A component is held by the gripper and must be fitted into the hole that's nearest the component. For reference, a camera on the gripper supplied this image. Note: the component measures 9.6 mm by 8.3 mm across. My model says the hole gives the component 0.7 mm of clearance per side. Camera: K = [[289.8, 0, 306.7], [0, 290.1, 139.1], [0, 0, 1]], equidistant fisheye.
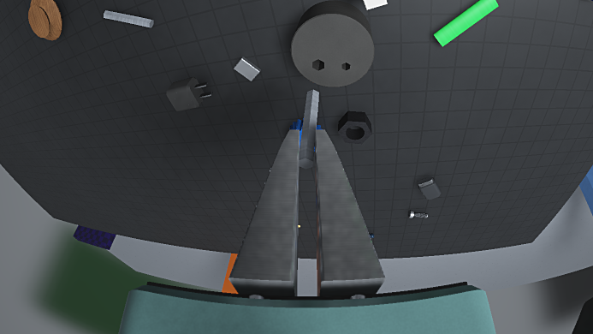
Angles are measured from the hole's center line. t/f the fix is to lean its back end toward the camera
true
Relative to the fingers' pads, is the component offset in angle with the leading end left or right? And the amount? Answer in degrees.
4.7° right
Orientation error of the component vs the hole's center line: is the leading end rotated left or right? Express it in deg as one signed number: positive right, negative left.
-1.8
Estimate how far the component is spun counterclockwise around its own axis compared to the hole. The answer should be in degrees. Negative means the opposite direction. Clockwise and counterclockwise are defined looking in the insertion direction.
-0.9
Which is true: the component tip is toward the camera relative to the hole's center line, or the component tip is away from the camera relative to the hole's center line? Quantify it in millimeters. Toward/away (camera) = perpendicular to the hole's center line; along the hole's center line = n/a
1.4 mm away
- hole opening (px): (318, 65)
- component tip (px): (313, 94)
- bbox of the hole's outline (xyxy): [312, 59, 324, 70]
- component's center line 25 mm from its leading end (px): (310, 118)
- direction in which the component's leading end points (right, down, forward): [0.08, -0.72, 0.69]
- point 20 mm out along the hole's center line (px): (316, 77)
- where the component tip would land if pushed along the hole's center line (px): (317, 66)
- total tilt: 2.3°
